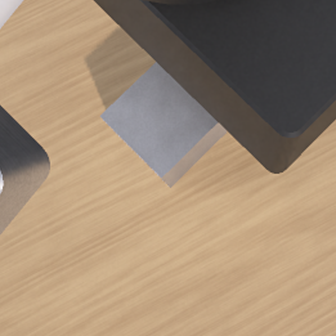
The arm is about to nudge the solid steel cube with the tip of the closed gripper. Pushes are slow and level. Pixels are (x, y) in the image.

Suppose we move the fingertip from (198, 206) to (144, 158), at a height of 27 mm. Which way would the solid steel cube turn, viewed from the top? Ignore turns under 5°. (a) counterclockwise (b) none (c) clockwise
c
